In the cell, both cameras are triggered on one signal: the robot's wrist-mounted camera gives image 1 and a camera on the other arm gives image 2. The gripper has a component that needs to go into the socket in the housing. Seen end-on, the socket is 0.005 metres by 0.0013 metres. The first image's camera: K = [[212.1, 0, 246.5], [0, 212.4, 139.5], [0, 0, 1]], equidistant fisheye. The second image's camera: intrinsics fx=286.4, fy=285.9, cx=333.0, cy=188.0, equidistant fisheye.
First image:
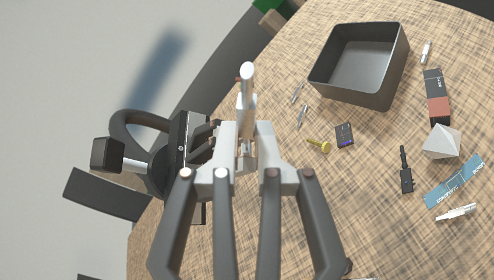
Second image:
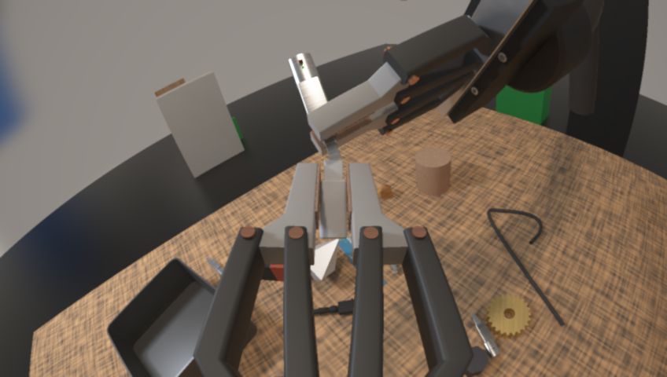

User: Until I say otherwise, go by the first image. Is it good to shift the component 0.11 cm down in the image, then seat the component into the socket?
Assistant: Not yet. That move goes the wrong way. Tilt the component's back end 18° down in the image, pivoting on its tip. Twist it 6° counterclockwise, as seen from its back end. Move the component 0.11 cm up in the image. Then slide it straight in.

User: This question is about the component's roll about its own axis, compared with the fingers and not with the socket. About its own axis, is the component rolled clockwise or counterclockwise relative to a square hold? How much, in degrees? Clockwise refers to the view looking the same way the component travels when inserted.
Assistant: Unclear from this view: probably between 28° clockwise and 3° counterclockwise. I'd look again from closer, or from another side.
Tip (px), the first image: (246, 147)
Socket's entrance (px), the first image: (246, 146)
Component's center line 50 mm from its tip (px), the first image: (247, 81)
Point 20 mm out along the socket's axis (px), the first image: (246, 136)
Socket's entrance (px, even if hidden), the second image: (333, 161)
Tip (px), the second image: (336, 159)
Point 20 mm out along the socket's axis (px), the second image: (333, 117)
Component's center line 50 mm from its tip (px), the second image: (302, 66)
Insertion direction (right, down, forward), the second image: [0.00, 0.98, -0.21]
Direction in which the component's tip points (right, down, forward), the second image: [0.32, 0.93, -0.20]
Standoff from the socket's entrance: 0.08 cm
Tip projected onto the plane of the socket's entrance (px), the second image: (336, 161)
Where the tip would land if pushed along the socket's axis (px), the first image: (246, 148)

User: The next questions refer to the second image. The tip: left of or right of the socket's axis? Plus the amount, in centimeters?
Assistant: Right, 0.11 cm
